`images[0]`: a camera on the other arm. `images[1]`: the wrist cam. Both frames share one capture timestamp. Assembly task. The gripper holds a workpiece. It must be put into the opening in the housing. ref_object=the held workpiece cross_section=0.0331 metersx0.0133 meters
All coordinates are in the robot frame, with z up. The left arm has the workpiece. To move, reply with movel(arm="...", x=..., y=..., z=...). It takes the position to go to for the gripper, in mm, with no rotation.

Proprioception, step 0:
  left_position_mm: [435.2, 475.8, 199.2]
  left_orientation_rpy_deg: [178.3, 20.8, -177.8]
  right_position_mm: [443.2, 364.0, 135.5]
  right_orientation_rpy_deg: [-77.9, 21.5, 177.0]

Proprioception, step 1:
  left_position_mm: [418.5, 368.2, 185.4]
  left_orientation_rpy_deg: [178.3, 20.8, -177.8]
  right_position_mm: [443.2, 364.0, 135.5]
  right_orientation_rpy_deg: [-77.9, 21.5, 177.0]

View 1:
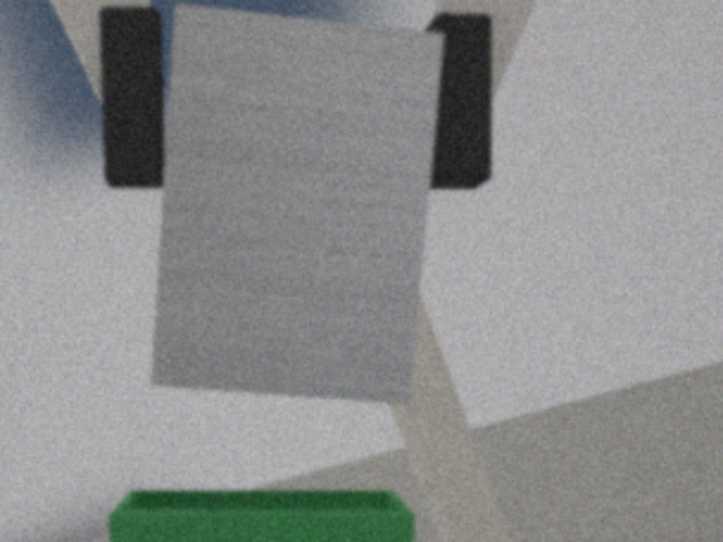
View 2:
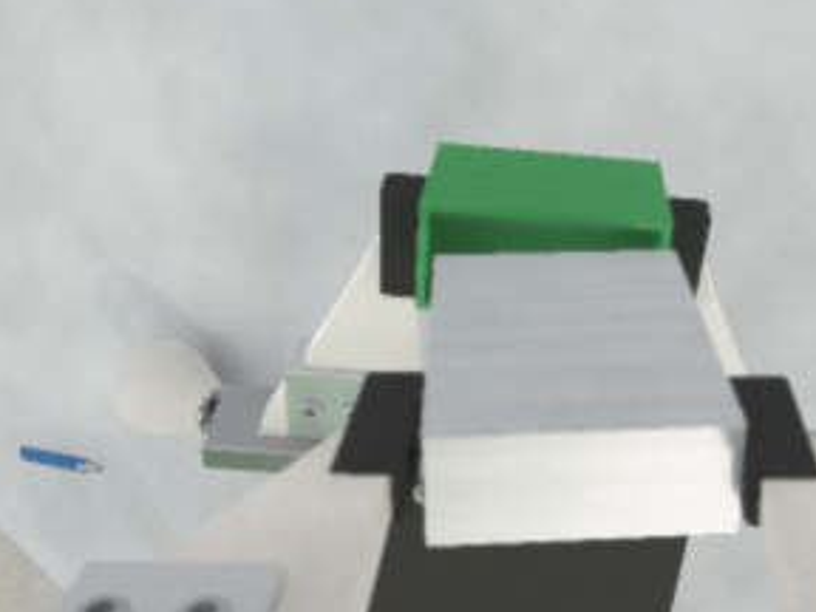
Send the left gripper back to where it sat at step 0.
movel(arm="left", x=435.2, y=475.8, z=199.2)
